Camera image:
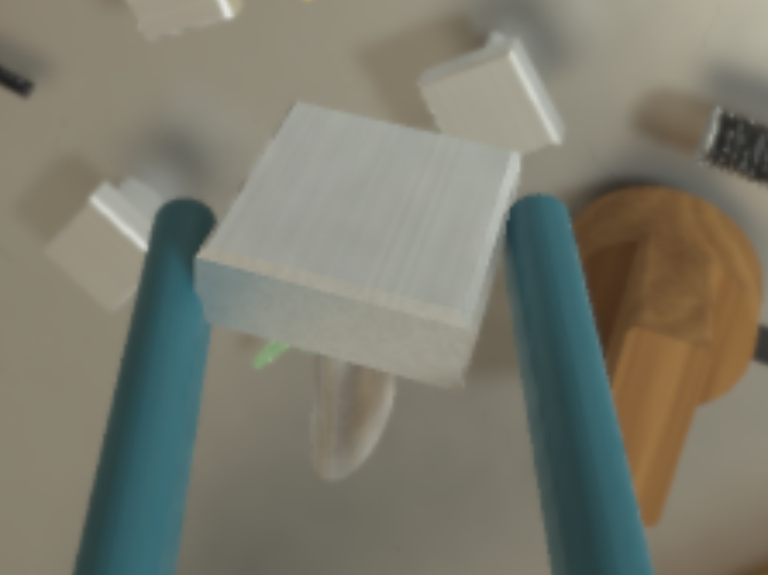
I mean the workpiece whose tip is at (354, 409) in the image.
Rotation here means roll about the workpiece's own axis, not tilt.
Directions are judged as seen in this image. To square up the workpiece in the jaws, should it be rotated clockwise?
No

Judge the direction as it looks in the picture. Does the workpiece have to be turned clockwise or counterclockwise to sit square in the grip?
Counterclockwise

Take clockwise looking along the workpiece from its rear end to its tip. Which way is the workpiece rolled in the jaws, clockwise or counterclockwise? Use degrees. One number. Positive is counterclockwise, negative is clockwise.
-17

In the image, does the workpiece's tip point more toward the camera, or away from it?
Away

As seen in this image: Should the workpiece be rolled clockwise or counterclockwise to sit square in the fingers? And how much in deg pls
Counterclockwise, 17°
